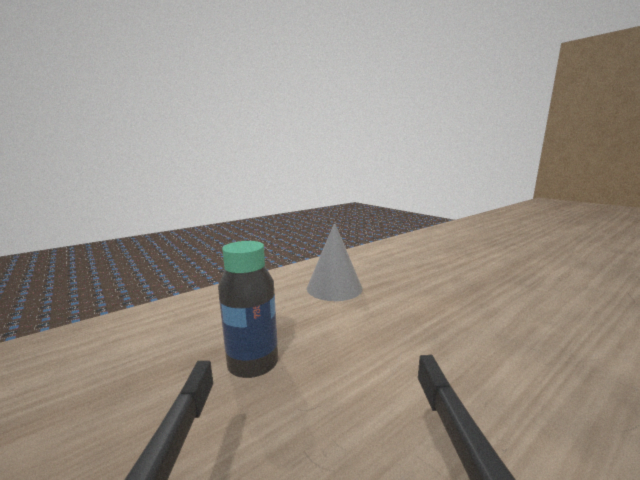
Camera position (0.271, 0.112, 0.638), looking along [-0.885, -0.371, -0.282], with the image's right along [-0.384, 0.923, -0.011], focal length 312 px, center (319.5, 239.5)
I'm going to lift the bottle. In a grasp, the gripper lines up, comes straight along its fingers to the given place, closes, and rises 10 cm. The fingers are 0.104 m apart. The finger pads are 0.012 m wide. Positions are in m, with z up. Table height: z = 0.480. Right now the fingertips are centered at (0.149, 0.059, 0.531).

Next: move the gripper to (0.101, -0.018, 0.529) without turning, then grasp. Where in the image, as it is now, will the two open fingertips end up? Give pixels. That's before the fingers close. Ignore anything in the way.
(174, 305) and (316, 302)

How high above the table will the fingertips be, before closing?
0.049 m

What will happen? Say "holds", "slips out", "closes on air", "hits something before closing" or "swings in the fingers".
holds

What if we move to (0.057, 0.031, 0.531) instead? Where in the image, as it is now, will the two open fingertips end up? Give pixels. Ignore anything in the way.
(265, 289) and (394, 286)

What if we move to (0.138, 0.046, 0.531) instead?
(208, 352) and (396, 348)

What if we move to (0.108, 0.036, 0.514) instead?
(230, 345) and (386, 342)

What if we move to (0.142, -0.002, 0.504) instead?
(147, 376) and (315, 371)
